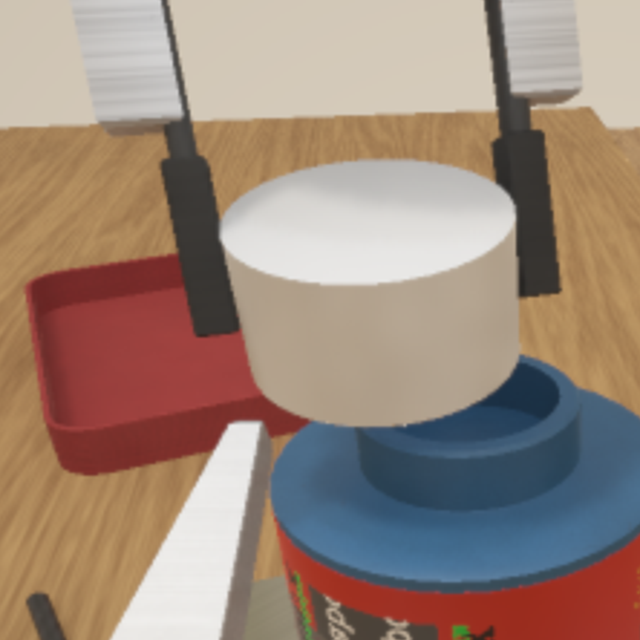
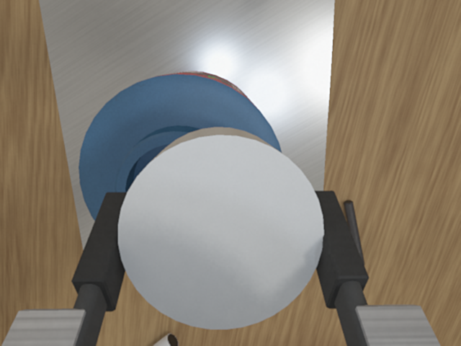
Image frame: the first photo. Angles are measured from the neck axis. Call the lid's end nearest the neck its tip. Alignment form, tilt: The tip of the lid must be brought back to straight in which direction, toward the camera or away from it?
The tip must be brought back 6° toward the camera.
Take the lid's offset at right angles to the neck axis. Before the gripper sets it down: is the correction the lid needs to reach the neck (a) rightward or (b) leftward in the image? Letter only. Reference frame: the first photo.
a
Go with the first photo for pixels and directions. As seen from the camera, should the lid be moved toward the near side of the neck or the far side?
far
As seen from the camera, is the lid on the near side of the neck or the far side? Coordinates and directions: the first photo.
near
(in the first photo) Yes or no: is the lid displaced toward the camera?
Yes
